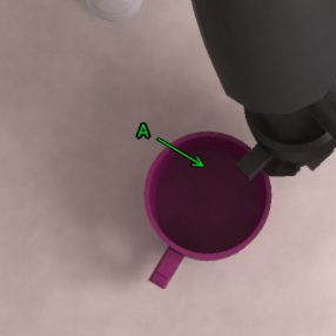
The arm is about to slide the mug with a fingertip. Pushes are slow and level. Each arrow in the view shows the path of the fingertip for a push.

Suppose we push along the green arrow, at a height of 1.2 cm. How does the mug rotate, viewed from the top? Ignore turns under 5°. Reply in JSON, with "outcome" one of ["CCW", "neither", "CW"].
{"outcome": "CW"}
